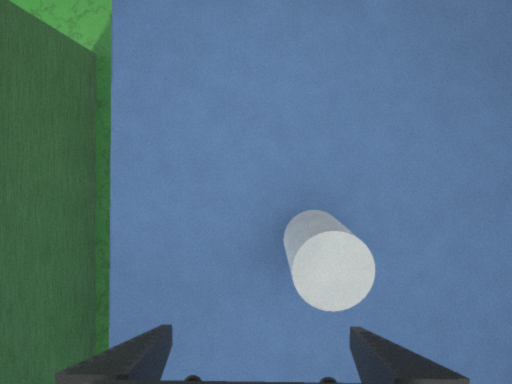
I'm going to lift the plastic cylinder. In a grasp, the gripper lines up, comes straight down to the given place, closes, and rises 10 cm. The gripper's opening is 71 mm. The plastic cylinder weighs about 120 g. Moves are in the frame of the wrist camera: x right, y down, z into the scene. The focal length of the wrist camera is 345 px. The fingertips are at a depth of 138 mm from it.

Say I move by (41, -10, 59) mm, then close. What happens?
The fingers miss it, and close on air.
